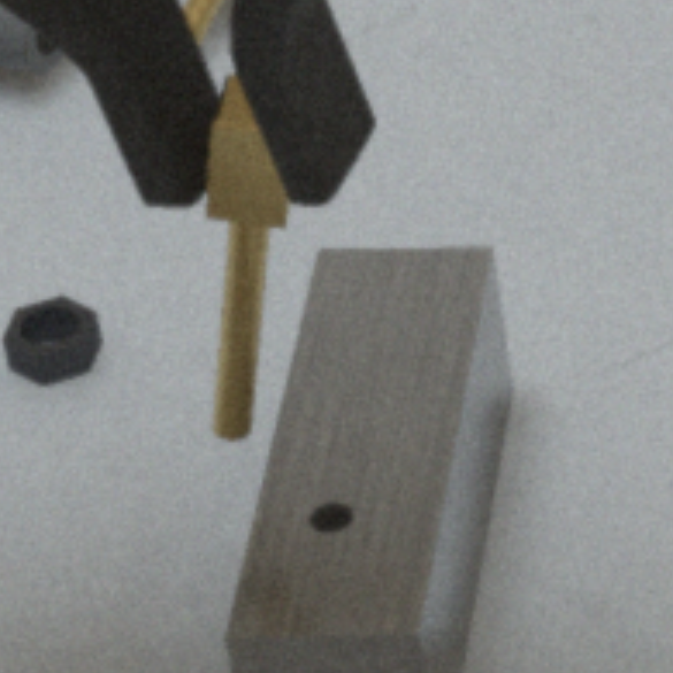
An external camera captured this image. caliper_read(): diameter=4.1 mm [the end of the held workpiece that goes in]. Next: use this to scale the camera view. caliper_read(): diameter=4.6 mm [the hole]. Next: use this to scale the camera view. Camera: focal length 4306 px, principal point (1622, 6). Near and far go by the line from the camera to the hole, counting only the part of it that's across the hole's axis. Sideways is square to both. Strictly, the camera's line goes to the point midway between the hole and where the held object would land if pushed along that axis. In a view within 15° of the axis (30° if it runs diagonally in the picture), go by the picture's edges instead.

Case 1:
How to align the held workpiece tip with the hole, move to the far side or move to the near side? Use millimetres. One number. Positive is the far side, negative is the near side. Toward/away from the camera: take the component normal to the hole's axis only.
-4.3

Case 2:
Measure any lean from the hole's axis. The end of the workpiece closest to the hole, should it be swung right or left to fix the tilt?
It should be swung right.

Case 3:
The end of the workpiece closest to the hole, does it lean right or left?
It leans left.

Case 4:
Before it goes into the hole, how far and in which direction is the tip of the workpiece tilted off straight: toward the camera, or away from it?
6° away from the camera

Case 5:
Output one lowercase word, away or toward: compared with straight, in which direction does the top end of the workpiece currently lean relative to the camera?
toward

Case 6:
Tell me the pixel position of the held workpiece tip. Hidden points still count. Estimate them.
(231, 430)

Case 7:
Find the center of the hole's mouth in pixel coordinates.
(331, 517)

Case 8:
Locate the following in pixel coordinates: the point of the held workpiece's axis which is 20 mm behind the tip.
(243, 296)

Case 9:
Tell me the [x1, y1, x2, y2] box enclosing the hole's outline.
[309, 502, 353, 532]

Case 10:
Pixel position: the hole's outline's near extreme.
(334, 532)

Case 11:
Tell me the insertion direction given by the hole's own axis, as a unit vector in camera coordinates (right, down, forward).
[-0.05, 0.79, 0.61]

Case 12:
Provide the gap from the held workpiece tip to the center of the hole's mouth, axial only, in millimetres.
11.4

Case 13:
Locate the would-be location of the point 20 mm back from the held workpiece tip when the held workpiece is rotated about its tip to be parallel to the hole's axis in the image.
(203, 289)

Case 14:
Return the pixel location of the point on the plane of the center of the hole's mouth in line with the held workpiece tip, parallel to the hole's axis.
(247, 507)
